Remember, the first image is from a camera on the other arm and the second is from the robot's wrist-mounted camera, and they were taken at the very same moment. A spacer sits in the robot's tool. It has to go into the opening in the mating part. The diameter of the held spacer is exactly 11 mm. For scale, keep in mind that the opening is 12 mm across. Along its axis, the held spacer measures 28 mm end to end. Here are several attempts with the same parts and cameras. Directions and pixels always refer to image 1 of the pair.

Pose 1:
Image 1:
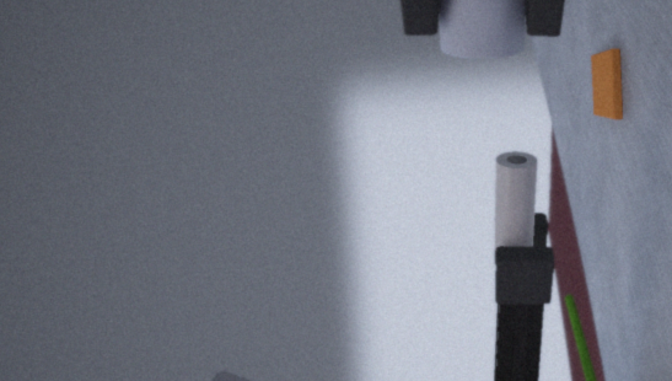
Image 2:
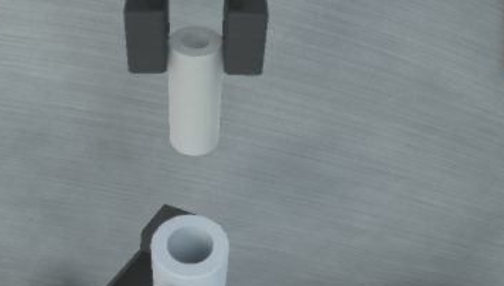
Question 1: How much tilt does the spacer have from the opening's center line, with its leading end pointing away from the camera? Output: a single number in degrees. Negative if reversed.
0
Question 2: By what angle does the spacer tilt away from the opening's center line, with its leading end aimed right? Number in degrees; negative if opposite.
0

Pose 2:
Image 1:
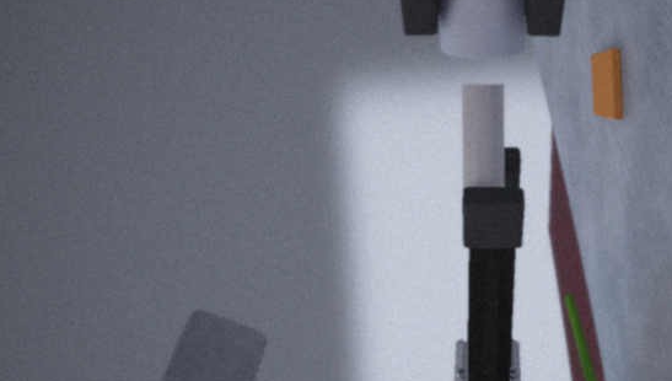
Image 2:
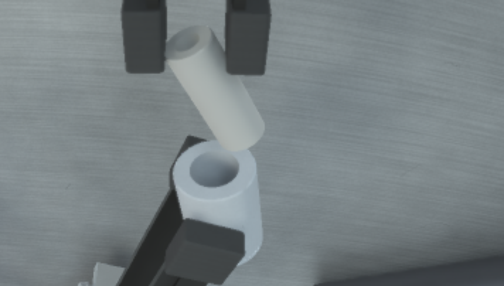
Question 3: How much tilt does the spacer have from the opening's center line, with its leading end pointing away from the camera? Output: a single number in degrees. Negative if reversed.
17
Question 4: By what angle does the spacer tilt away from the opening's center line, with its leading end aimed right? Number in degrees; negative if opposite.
0

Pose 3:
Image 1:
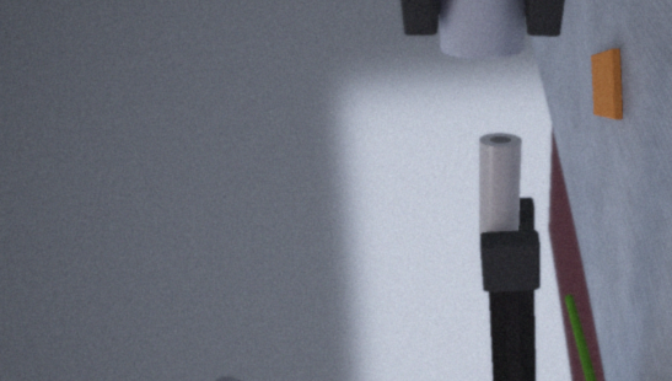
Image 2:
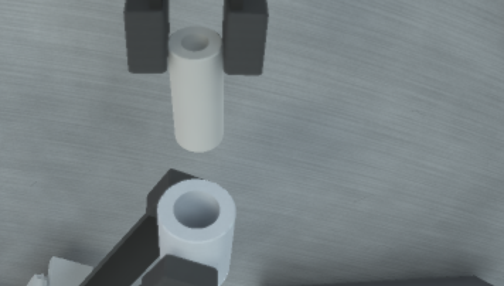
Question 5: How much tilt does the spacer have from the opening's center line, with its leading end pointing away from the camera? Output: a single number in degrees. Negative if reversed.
3
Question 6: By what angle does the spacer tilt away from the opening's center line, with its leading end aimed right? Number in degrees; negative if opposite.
0

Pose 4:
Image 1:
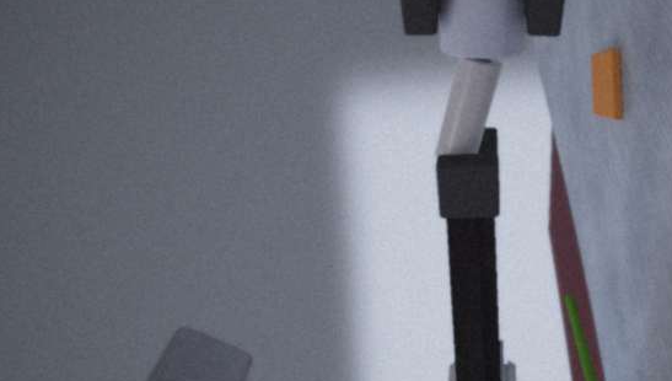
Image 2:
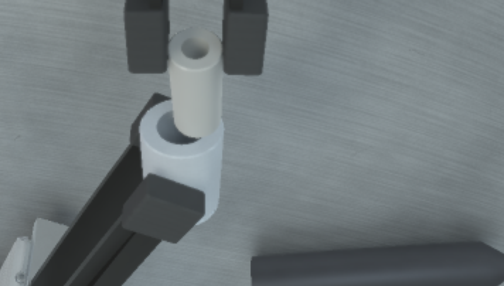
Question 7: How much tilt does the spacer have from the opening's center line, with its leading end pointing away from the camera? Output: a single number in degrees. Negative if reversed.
2
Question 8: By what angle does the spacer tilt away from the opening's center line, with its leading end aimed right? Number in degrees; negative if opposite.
15

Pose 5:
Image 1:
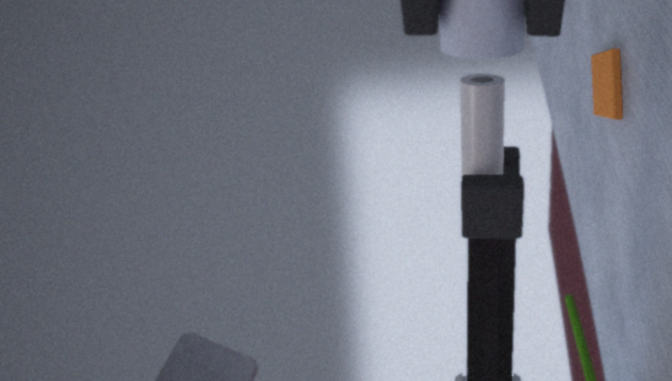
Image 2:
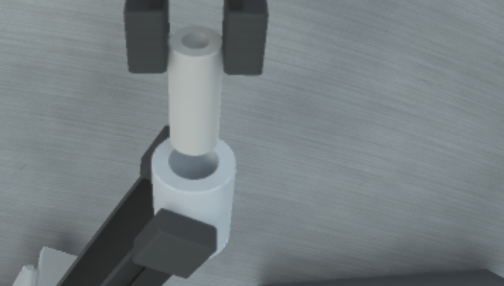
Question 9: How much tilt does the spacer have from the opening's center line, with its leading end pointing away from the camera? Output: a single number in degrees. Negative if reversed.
0
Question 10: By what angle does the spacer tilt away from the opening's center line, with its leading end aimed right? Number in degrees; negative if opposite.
0
